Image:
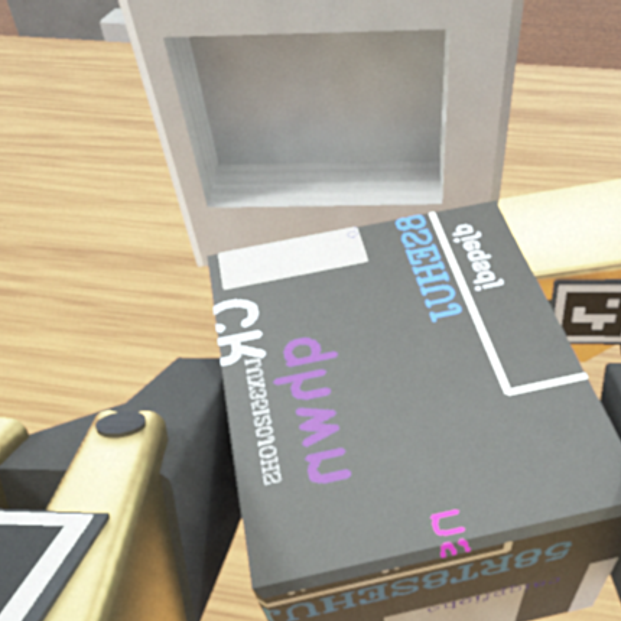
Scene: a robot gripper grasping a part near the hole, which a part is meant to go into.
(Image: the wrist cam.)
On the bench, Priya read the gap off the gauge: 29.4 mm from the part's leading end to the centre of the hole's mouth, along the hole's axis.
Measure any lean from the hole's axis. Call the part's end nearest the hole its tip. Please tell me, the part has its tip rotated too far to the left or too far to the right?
Too far to the left.
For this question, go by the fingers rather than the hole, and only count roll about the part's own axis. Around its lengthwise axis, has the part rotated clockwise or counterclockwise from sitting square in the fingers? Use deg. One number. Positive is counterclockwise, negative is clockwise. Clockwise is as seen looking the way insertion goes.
1
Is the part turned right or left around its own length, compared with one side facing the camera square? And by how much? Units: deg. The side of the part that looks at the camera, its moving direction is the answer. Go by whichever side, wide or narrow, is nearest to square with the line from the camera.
Right, 8°
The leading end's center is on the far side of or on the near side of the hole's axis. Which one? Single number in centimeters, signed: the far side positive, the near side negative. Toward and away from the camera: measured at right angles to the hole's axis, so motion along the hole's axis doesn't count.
0.8
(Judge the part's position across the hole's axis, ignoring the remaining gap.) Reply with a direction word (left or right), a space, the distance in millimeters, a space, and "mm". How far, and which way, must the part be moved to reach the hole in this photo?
left 9 mm
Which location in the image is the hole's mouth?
(315, 128)
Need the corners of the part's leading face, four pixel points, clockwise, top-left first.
(214, 255), (487, 202), (475, 329), (250, 375)
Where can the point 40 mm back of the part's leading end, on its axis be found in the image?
(431, 536)
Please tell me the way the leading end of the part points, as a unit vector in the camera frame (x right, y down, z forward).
[-0.22, -0.80, 0.57]
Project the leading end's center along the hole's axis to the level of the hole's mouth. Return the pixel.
(366, 176)
